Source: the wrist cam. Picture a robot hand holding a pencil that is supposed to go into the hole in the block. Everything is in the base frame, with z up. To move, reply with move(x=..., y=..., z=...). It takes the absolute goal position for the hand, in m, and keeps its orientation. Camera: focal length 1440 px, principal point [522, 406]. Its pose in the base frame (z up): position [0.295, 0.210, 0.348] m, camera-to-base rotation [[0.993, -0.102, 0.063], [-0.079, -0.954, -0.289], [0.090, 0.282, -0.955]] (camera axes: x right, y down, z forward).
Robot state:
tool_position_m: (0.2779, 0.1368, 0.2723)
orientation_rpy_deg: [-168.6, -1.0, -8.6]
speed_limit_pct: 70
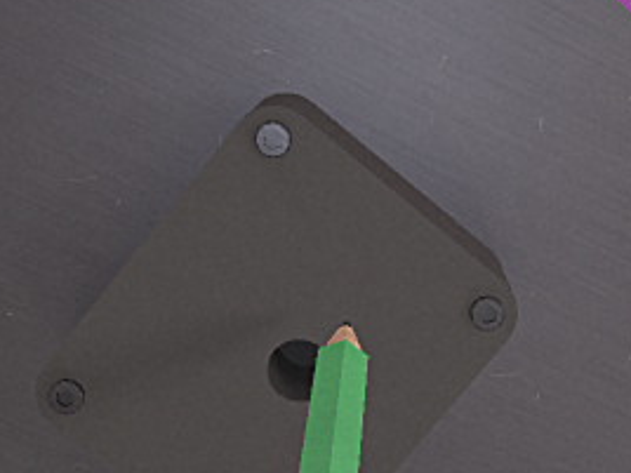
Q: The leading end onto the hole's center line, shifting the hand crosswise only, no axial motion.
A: move(x=0.2690, y=0.1274, z=0.2723)
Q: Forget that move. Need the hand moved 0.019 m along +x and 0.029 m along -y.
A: move(x=0.2969, y=0.1078, z=0.2723)
